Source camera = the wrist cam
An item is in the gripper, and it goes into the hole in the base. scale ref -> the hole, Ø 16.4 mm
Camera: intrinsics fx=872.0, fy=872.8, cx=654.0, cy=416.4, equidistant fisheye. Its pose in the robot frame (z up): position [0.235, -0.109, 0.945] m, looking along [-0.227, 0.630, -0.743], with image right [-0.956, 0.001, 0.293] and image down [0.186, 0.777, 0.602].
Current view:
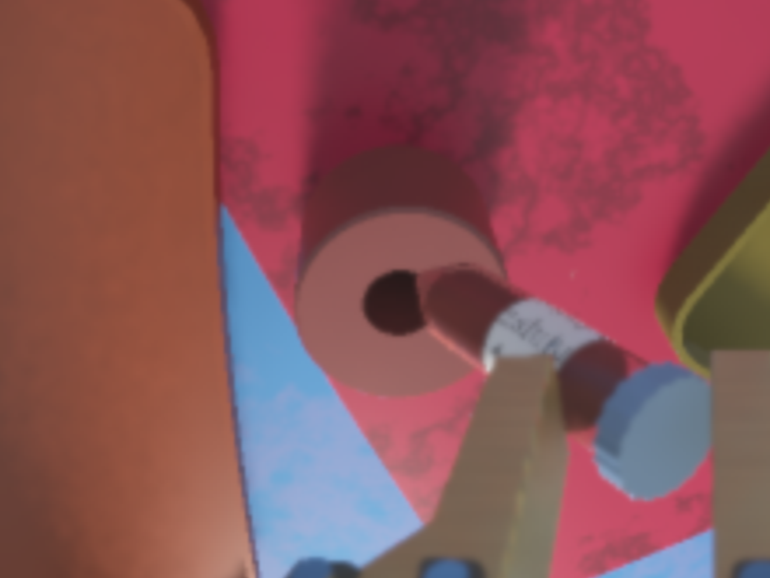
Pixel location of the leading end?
(425, 279)
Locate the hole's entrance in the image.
(400, 303)
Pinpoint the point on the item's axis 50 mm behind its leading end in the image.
(591, 388)
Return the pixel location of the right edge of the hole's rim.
(437, 298)
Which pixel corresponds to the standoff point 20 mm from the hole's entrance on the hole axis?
(405, 354)
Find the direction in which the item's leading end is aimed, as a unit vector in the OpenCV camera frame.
[-0.67, -0.43, 0.61]
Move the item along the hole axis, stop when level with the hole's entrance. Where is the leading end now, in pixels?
(417, 231)
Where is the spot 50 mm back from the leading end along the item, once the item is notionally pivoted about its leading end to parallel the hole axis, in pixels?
(454, 450)
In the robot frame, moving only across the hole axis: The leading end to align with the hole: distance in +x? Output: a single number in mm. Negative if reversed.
6
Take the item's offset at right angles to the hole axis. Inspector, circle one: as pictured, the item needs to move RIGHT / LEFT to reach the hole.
Left
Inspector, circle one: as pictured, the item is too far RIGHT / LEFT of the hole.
Right
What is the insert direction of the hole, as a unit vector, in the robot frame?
[0.00, 0.00, -1.00]
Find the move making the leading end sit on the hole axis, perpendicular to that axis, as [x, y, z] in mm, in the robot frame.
[6.3, 16.2, 0.0]
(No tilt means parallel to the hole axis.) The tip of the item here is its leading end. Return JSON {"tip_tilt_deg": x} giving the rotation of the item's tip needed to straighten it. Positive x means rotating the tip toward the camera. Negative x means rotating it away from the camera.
{"tip_tilt_deg": 4.6}
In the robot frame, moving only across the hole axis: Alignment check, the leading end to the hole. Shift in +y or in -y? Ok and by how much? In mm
+y, 16 mm
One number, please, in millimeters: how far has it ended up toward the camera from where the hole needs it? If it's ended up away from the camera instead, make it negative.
+16 mm
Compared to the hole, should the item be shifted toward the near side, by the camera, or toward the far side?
Toward the far side, 16 mm.
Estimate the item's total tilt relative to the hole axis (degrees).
25.0°
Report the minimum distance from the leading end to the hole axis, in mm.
17 mm
